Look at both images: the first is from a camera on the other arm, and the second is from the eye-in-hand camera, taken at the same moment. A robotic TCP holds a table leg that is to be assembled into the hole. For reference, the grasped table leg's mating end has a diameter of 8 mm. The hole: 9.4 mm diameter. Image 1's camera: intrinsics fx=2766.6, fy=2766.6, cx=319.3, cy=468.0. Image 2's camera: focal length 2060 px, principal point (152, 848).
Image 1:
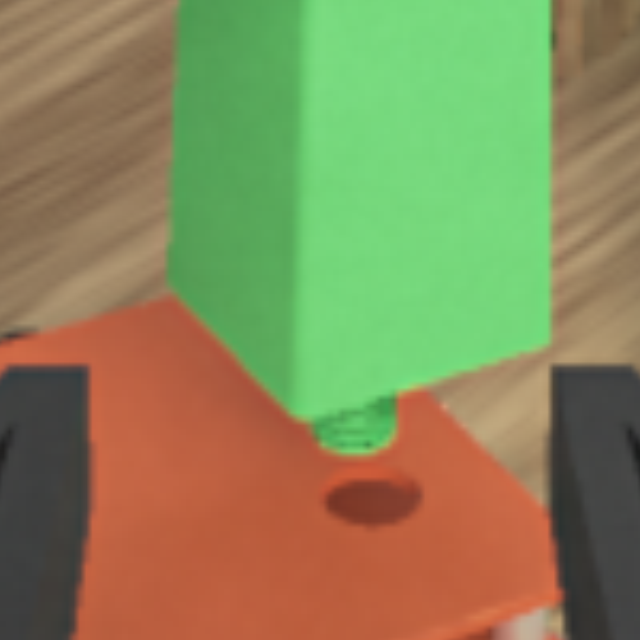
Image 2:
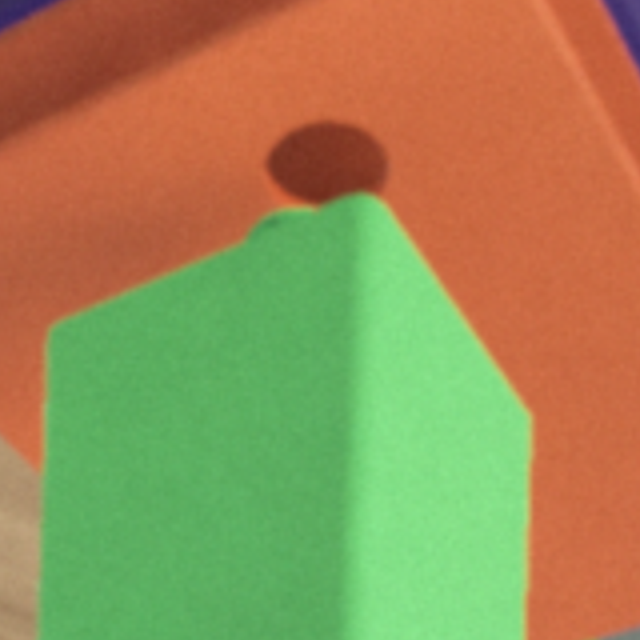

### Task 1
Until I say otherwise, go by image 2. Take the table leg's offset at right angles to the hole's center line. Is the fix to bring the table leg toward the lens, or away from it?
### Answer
Toward the lens, 2 mm.

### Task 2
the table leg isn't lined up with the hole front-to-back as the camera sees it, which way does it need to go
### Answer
forward, toward the camera

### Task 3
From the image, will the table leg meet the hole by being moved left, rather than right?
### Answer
No

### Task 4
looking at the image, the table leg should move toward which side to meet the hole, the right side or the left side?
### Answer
the right side
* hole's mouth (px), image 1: (371, 495)
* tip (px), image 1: (353, 431)
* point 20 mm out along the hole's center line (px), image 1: (378, 313)
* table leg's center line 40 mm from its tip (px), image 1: (361, 37)
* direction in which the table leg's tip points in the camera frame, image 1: [-0.01, 0.80, 0.59]
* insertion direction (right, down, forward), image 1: [-0.02, 0.80, 0.60]
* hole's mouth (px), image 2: (326, 171)
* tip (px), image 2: (296, 245)
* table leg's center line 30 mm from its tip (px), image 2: (286, 569)
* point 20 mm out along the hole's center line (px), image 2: (324, 371)
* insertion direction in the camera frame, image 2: [0.05, -0.86, 0.51]
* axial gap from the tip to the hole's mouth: 6 mm
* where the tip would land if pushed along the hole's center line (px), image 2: (298, 191)
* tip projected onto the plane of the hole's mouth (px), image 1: (351, 481)

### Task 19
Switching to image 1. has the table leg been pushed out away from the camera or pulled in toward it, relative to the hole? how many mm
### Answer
pushed out away from the camera, 2 mm

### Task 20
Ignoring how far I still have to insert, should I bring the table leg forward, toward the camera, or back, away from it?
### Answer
I should bring it forward.
